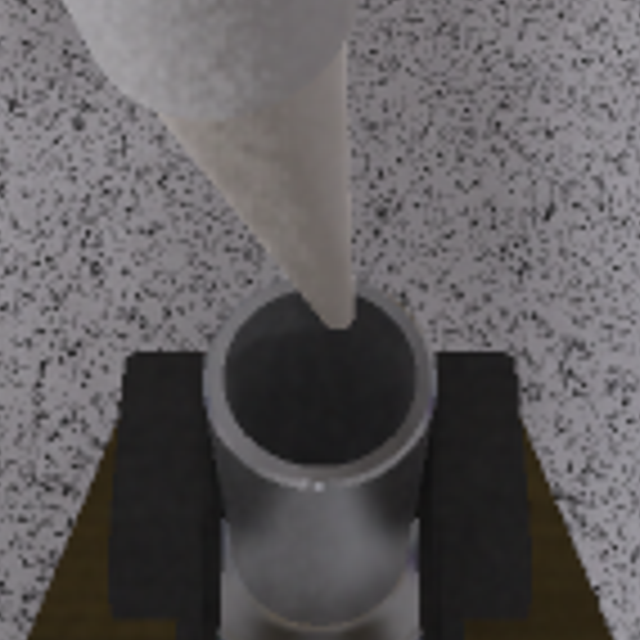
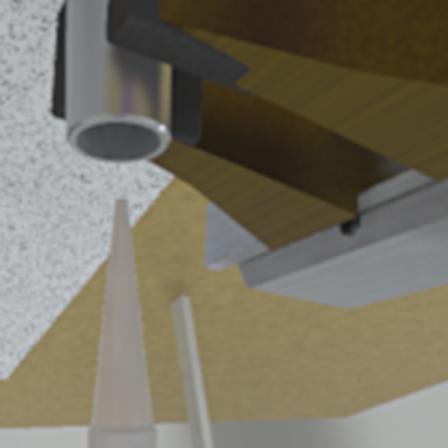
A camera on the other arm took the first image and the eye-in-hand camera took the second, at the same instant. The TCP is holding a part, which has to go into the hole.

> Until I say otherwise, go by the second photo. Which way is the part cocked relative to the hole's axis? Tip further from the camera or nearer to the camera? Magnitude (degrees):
nearer, 10°
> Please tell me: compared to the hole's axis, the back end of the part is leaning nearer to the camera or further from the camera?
further
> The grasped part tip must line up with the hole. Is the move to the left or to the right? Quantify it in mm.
left, 0.5 mm
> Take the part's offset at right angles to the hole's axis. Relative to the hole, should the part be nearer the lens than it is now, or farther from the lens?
Farther
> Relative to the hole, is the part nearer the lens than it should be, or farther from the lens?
Nearer
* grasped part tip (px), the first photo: (338, 315)
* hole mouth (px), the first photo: (320, 374)
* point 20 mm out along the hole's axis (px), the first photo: (320, 222)
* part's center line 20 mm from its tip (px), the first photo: (282, 163)
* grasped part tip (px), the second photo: (121, 199)
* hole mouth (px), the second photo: (118, 142)
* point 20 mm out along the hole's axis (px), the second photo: (117, 277)
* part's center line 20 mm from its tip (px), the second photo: (121, 337)
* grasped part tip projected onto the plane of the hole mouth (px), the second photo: (121, 139)
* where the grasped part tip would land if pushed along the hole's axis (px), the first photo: (336, 374)
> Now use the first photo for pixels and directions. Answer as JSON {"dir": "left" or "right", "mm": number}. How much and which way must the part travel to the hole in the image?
{"dir": "left", "mm": 1.1}
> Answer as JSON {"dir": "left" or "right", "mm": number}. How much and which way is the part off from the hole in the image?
{"dir": "right", "mm": 1.1}
